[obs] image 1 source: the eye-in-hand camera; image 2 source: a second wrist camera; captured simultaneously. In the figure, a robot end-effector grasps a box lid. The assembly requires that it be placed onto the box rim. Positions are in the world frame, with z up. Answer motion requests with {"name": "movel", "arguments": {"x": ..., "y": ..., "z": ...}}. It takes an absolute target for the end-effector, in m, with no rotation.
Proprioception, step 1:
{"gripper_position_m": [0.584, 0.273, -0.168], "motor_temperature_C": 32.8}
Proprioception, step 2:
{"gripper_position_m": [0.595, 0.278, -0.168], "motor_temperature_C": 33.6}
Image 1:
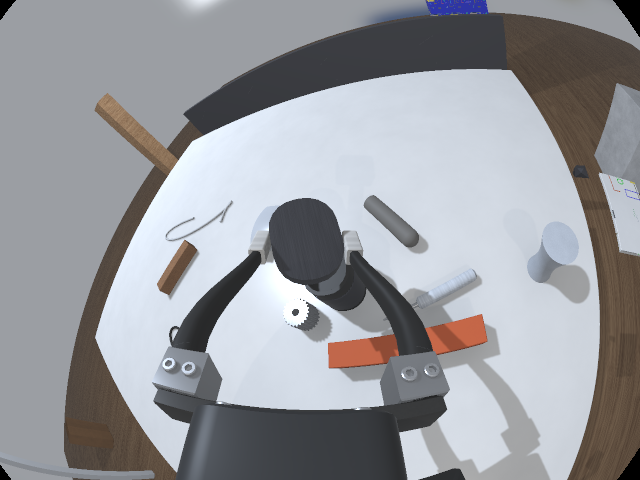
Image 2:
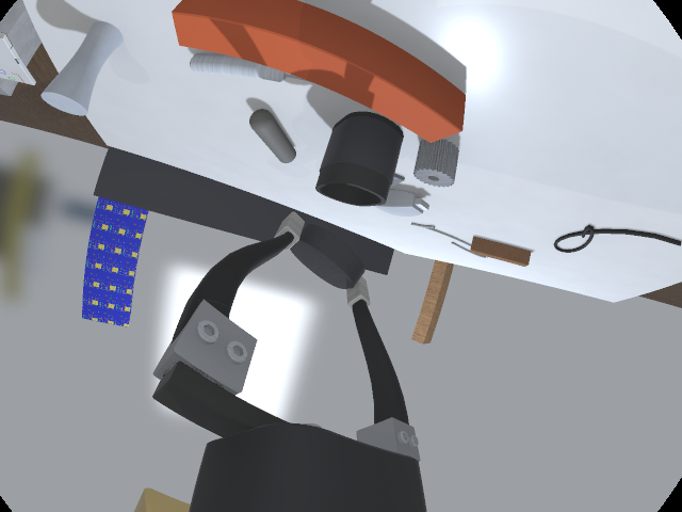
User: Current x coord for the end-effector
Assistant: 0.595

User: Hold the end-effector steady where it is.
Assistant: {"name": "movel", "arguments": {"x": 0.595, "y": 0.278, "z": -0.168}}
